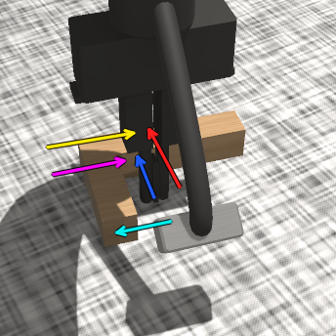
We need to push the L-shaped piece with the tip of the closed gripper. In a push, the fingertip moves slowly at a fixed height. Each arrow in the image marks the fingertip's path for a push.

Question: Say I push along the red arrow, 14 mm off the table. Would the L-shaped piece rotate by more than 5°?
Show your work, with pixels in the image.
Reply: The push goes from (179, 186) to (149, 129).
In the image, it goes mostly up.
The center of mass is at (145, 164).
The push's line passes right of the center of mass.
Pushing up, right of the center of mass, turns it counterclockwise.
Answer: Yes.
